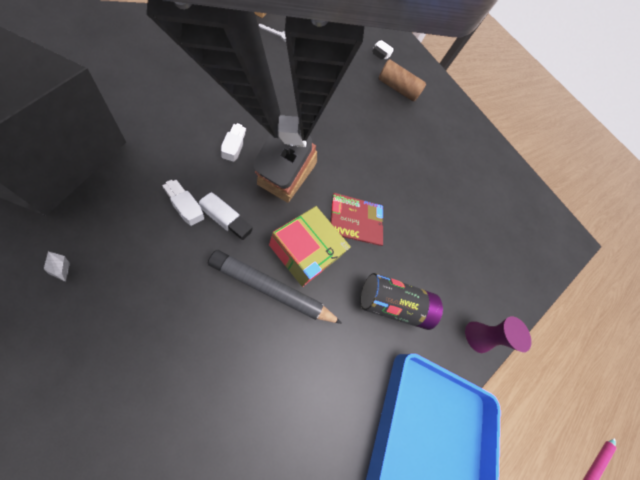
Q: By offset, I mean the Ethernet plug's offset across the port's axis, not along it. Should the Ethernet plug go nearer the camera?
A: Yes
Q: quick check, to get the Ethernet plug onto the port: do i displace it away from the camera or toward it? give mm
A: toward the camera, 5.7 mm
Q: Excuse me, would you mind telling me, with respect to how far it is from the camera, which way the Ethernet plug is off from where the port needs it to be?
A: Too far from the camera
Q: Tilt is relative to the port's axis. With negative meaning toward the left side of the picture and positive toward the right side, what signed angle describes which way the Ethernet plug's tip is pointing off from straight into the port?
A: +6°
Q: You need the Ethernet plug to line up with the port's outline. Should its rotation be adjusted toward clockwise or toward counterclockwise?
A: It should be adjusted toward clockwise.
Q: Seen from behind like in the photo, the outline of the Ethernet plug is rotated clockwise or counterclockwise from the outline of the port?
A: counterclockwise
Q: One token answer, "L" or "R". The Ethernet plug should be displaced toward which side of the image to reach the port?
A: L
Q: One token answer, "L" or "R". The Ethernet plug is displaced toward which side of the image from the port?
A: R
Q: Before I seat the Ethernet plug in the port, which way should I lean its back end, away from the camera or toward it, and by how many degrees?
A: Away from the camera, by 3 degrees.
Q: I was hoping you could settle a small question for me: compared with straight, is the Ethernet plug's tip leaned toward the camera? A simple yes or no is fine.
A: No
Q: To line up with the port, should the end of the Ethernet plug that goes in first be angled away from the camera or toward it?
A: toward
